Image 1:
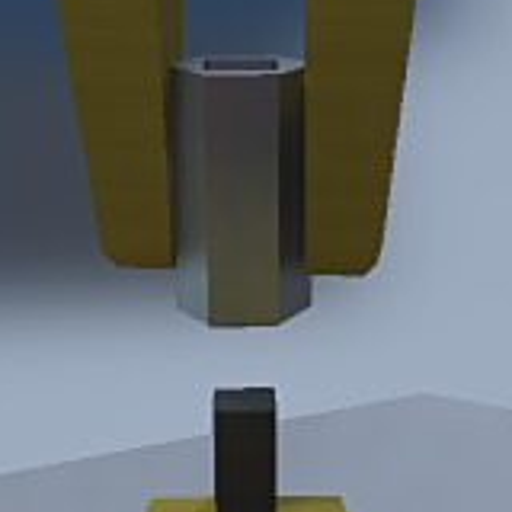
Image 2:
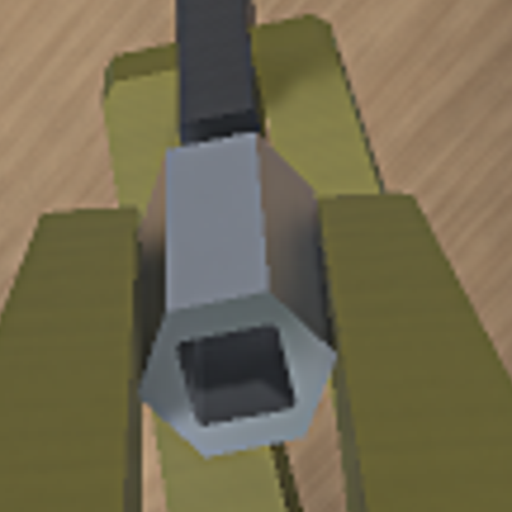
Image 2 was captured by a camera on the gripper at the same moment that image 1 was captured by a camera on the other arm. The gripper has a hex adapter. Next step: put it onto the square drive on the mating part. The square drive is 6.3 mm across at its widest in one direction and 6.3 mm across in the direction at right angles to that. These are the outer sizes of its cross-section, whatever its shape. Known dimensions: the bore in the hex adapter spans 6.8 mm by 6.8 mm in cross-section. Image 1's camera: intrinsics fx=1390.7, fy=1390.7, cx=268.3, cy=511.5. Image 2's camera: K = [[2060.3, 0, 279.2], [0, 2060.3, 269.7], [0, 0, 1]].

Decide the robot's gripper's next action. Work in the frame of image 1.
It's lined up and straight, so guide it straight on.
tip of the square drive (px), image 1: (244, 399)
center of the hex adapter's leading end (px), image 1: (243, 309)
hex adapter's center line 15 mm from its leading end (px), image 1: (241, 155)
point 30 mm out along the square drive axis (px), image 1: (241, 95)
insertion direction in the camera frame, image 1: [0.00, 0.90, 0.44]
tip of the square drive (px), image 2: (224, 151)
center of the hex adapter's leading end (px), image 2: (227, 207)
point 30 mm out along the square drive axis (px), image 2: (235, 355)
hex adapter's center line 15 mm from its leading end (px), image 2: (233, 310)
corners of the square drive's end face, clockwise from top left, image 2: (176, 124), (255, 108), (272, 178), (194, 194)
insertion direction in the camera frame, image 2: [-0.05, -0.50, 0.87]
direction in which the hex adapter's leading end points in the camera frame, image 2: [-0.05, -0.50, 0.87]
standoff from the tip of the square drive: 9.4 mm
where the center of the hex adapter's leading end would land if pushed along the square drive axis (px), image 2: (224, 150)
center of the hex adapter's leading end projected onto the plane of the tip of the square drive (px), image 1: (244, 398)
